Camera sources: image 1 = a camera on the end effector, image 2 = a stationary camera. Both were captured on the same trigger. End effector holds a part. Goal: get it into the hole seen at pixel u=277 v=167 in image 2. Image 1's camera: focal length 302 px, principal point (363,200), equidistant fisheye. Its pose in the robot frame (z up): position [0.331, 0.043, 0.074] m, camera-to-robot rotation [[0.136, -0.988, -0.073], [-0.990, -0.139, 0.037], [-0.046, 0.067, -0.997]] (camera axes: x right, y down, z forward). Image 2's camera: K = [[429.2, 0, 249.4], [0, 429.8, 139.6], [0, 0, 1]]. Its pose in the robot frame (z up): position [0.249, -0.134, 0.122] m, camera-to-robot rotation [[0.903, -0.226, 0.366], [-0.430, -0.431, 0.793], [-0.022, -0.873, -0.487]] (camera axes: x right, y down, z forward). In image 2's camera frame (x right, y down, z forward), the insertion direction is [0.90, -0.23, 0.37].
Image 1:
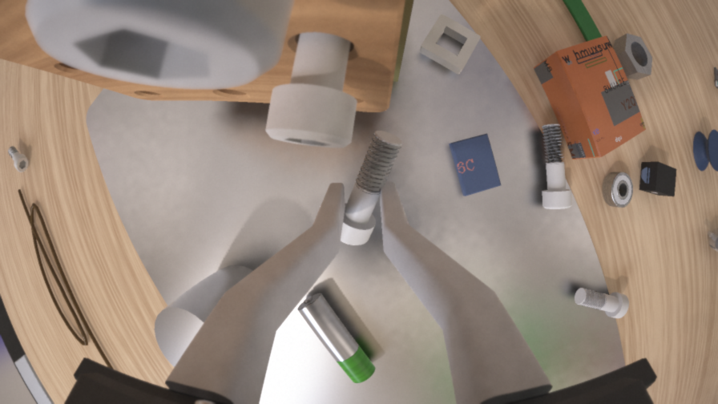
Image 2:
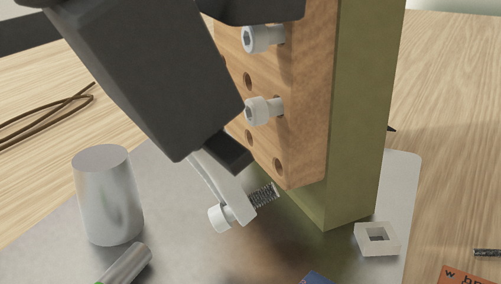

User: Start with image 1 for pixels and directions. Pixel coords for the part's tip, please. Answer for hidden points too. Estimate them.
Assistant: (388,136)
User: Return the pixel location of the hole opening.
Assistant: (345,101)
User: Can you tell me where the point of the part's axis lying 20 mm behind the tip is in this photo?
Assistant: (367,188)
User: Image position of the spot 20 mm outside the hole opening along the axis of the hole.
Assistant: (336,164)
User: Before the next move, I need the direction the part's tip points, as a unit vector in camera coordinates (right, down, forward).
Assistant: [0.33, -0.80, -0.49]
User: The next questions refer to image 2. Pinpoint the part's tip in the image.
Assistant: (276,189)
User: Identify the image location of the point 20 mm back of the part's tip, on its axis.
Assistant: (245,205)
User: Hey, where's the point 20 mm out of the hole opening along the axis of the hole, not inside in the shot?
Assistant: (247,176)
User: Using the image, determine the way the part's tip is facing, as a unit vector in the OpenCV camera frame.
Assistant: [0.88, -0.47, -0.08]
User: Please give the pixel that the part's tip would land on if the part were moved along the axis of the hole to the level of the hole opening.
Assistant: (289,184)
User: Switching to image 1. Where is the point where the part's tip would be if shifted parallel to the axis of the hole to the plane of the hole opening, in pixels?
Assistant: (392,109)
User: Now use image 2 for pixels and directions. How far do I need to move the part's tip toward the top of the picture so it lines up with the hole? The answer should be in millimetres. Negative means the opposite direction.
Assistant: 11.6
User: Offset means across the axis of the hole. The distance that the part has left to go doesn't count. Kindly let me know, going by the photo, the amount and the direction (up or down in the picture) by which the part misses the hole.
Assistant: Down, 11.6 mm
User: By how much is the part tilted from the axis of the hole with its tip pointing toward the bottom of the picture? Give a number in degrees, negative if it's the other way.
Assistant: -11
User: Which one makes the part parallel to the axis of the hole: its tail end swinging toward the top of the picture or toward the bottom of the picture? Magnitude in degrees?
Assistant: up, 11 degrees
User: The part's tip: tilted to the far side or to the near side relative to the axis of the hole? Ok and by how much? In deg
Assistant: near side, 27 degrees
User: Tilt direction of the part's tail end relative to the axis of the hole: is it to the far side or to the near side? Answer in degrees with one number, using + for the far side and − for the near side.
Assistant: 27
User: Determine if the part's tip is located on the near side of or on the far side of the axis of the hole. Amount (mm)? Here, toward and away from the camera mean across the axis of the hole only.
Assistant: near side, 9.9 mm
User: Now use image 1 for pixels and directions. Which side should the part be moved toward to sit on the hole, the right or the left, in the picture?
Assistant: left
